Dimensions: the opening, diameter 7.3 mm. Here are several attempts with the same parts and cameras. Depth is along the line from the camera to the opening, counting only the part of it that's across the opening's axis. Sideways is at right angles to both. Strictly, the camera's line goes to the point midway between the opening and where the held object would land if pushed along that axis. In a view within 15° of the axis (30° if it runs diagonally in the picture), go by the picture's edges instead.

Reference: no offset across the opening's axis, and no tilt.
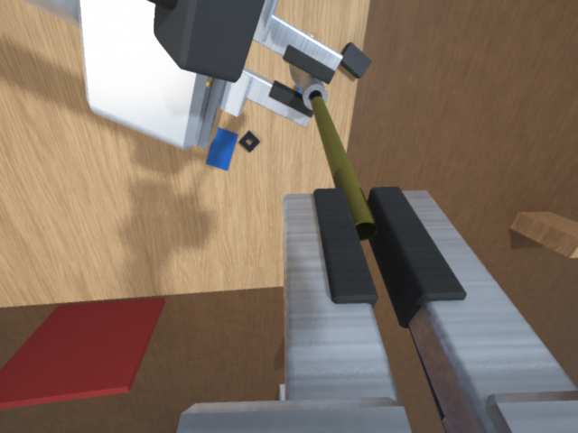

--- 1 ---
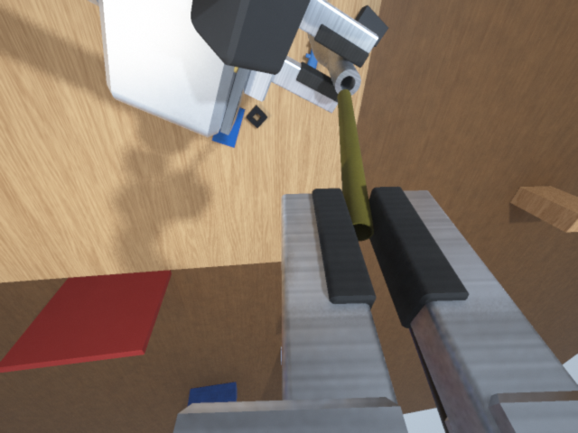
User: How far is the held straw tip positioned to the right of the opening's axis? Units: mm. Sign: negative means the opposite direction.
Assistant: -3.9

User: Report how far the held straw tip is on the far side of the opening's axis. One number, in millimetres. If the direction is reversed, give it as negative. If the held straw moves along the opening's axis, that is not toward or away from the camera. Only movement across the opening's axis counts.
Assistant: 0.3

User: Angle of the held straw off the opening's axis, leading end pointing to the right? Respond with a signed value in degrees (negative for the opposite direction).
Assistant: 5
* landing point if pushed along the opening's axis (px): (341, 88)

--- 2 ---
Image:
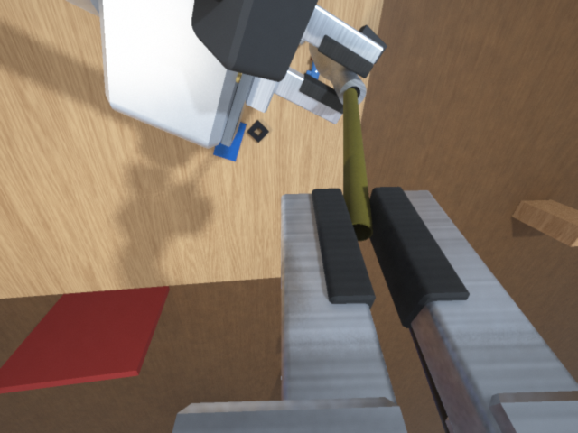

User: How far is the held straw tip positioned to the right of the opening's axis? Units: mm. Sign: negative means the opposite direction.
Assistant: -1.3

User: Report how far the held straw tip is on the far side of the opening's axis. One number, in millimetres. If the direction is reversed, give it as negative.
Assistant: -1.2

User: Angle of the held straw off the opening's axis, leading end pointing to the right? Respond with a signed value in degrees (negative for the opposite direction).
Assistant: 8
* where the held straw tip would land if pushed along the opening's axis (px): (349, 93)

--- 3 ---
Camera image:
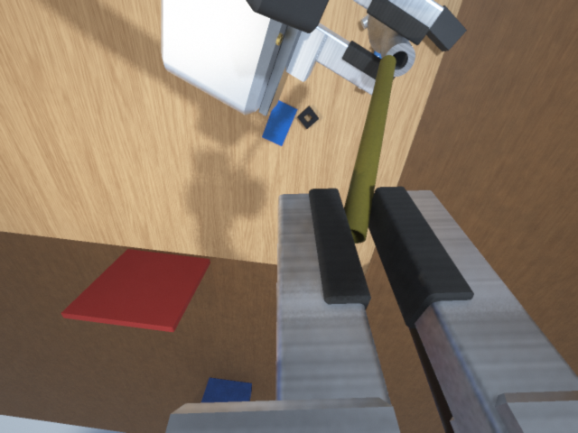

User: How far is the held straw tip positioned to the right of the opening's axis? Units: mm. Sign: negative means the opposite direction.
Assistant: -4.2

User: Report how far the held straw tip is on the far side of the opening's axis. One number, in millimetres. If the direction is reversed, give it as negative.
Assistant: -3.4

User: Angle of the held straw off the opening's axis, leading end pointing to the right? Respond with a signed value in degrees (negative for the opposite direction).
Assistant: 11
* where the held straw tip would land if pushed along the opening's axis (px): (386, 58)

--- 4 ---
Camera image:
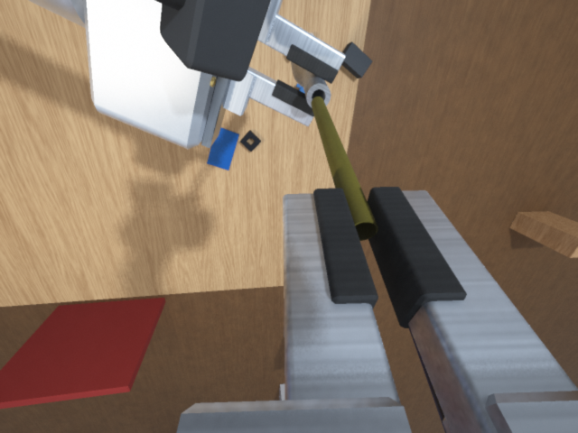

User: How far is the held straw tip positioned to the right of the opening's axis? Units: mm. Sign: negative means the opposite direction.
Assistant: -1.6

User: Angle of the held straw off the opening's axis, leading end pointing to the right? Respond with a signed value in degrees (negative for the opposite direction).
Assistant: 0
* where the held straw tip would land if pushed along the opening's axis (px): (315, 97)
